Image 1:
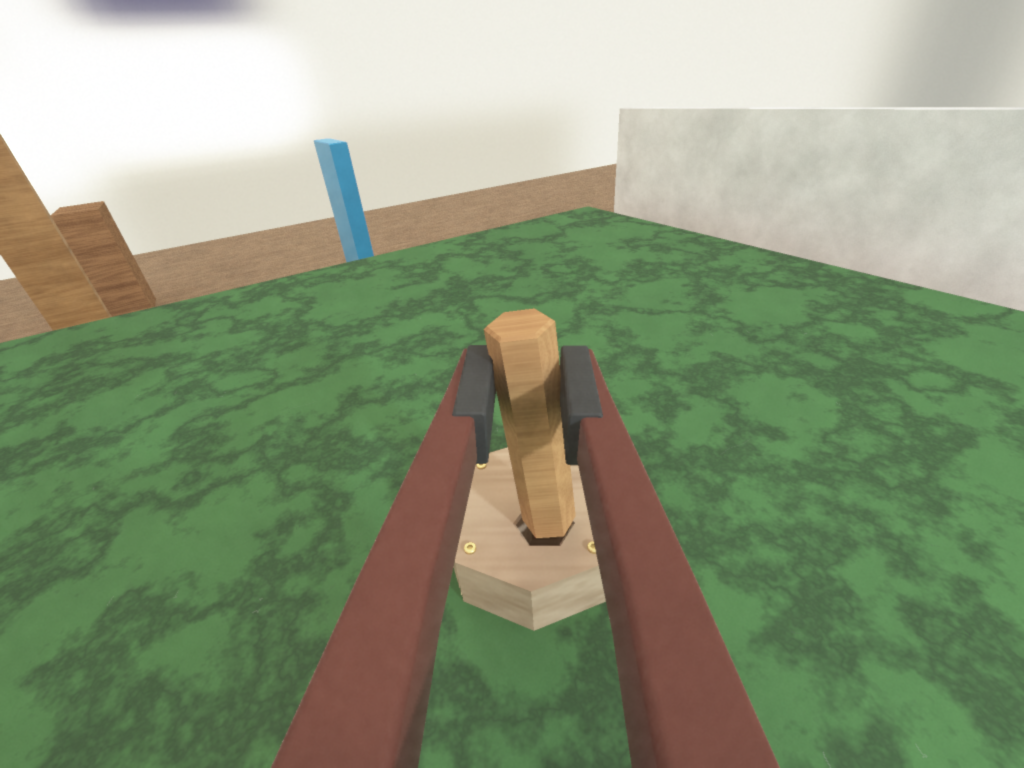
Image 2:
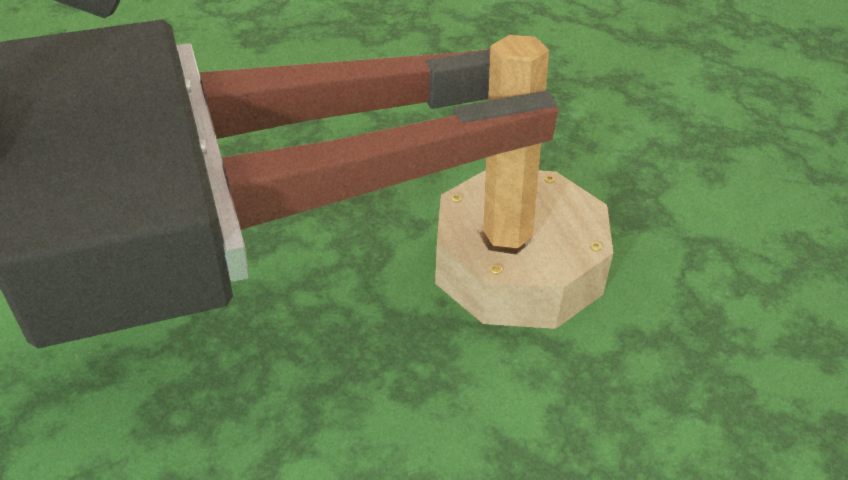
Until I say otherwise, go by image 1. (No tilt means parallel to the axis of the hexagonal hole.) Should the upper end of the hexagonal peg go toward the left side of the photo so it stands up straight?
No
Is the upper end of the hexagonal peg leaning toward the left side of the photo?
Yes
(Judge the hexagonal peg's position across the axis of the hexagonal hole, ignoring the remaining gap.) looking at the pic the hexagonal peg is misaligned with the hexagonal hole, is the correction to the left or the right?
to the left
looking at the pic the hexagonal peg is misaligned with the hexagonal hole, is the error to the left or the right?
to the right
